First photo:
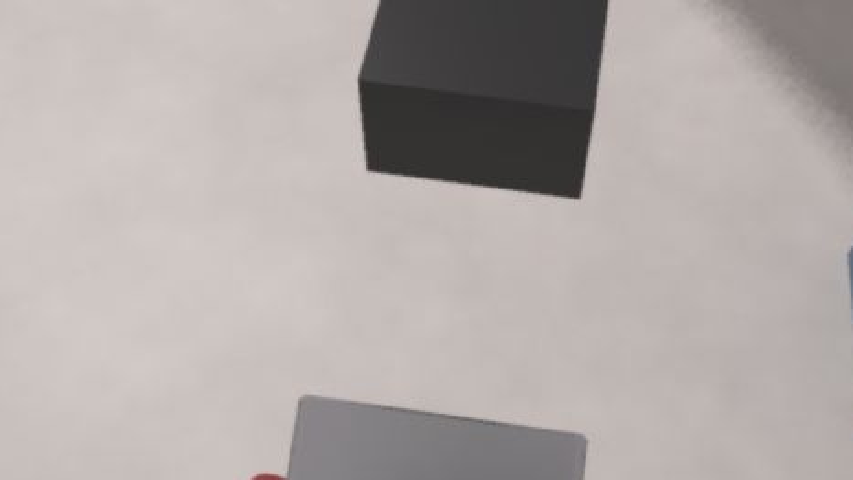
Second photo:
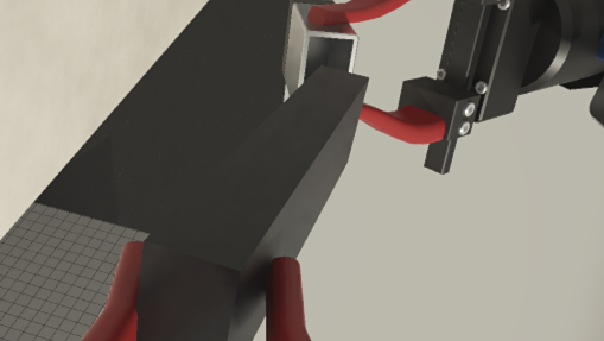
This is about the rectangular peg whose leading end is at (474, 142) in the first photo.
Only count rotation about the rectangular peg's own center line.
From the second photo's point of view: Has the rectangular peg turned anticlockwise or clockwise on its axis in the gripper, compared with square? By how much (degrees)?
Clockwise, 3°

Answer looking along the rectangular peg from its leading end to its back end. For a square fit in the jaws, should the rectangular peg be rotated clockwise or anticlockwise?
Clockwise

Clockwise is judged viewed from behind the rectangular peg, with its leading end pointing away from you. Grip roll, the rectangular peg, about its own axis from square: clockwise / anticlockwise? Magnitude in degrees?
Clockwise, 3°
